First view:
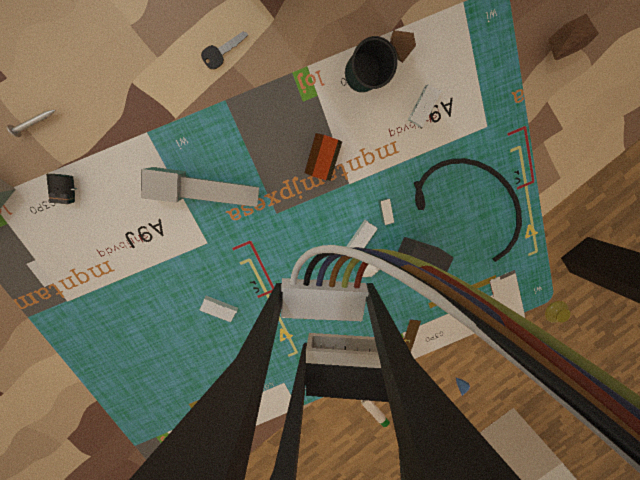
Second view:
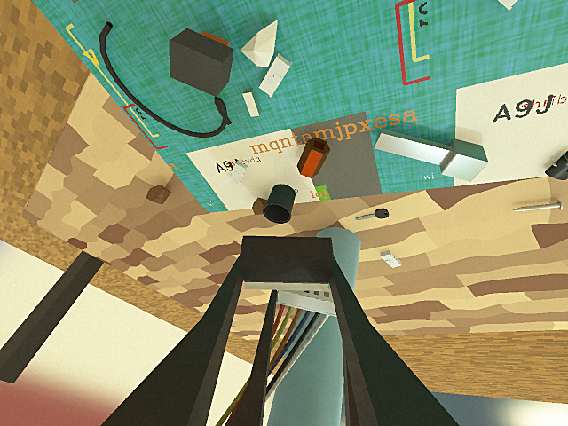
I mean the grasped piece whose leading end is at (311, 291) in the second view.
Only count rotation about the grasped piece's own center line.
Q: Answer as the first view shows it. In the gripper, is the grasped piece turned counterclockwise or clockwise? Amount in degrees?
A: 6° counterclockwise

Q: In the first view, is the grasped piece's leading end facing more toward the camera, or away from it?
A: away

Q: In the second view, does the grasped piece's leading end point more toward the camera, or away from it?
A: toward
